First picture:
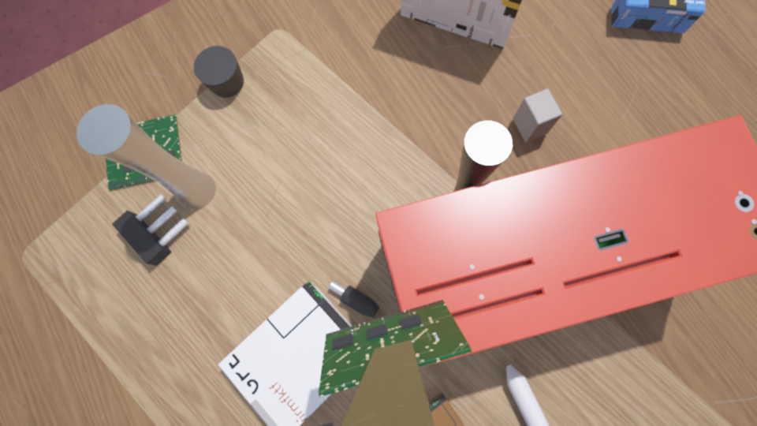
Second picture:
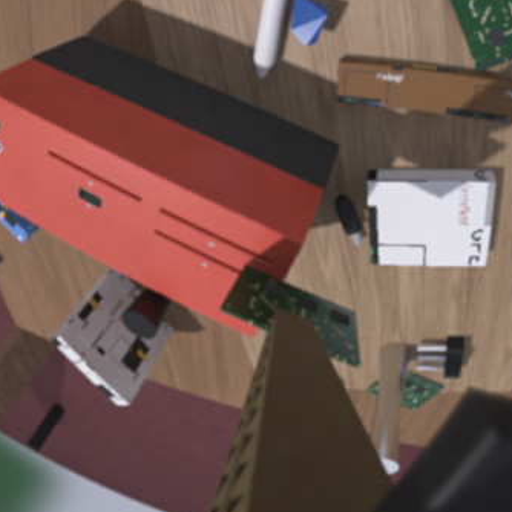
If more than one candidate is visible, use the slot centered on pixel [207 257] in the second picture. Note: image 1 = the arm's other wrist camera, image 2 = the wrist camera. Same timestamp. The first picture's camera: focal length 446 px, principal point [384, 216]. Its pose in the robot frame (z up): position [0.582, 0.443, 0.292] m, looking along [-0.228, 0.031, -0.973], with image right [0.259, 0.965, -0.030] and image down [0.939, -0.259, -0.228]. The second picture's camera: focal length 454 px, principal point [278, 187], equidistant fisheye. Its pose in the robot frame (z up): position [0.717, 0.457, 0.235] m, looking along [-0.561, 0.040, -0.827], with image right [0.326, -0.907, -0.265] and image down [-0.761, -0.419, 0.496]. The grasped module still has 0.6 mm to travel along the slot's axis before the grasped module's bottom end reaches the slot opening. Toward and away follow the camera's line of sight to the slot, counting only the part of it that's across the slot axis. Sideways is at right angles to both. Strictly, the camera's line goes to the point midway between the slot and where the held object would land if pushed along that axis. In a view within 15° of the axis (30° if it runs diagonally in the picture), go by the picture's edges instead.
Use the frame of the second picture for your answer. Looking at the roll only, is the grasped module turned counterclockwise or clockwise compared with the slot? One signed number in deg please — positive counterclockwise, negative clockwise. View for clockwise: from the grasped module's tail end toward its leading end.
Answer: 1

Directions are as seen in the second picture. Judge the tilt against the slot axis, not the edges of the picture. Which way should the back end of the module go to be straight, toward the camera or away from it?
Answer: Away from the camera, by 23°.

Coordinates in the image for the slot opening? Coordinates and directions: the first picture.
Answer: [475, 276]

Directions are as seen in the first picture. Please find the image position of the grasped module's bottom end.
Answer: [384, 317]

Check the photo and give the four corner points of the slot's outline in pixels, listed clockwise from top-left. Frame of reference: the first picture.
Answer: [416, 290], [531, 259], [533, 263], [418, 295]

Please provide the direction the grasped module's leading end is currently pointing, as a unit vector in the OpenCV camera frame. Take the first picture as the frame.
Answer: [-0.07, -0.16, 0.98]

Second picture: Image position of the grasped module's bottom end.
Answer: [299, 289]

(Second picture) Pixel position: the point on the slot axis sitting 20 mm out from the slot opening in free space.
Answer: [188, 287]

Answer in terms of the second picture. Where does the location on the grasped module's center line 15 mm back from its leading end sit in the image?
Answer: [297, 303]

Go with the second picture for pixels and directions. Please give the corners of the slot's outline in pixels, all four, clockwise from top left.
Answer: [156, 230], [261, 281], [260, 284], [155, 233]

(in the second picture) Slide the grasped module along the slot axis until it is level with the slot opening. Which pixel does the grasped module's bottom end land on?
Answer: [300, 288]

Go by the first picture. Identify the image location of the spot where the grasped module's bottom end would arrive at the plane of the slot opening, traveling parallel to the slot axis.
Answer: [385, 318]
